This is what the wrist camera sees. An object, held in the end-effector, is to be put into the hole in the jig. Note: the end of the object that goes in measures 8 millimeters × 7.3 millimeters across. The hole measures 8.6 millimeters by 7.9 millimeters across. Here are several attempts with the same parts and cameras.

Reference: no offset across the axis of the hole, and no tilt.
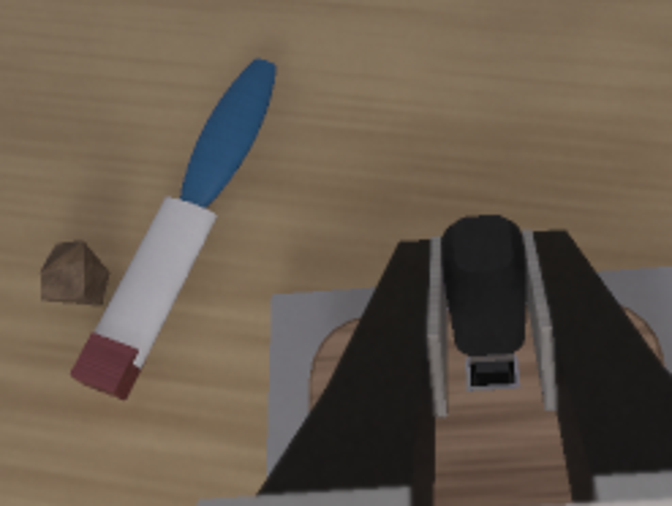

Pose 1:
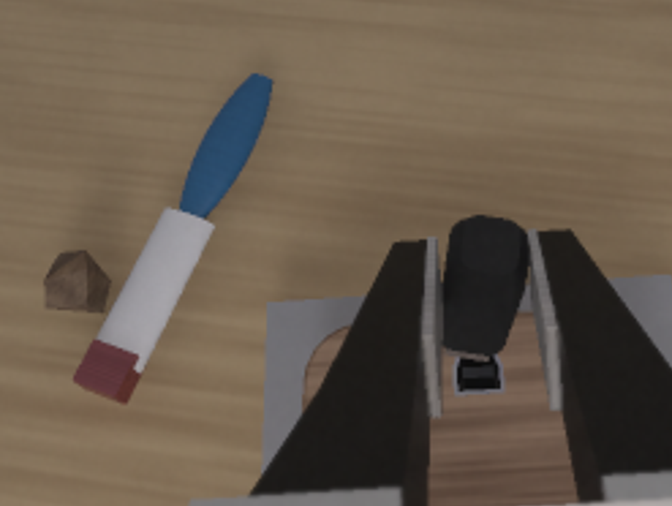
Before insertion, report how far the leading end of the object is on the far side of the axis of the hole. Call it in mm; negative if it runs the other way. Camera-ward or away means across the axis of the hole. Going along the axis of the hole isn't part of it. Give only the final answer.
-0.8
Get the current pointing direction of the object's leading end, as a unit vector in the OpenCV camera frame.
[-0.02, 0.45, 0.89]

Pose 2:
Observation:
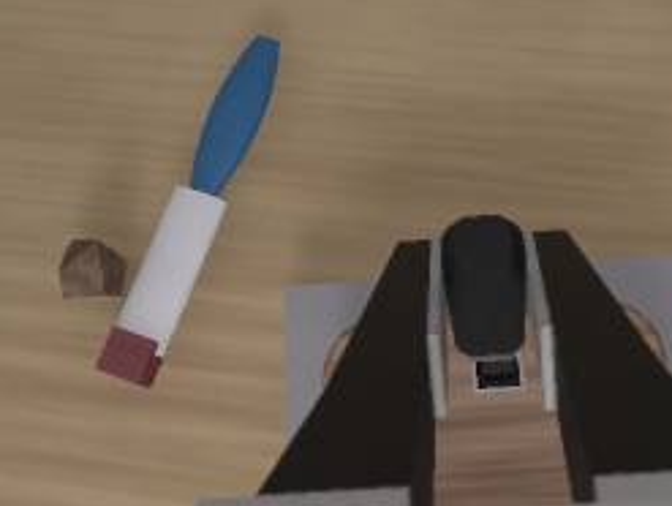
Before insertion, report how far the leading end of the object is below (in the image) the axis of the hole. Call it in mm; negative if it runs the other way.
-1.9
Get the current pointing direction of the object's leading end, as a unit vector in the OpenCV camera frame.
[0.09, 0.47, 0.88]
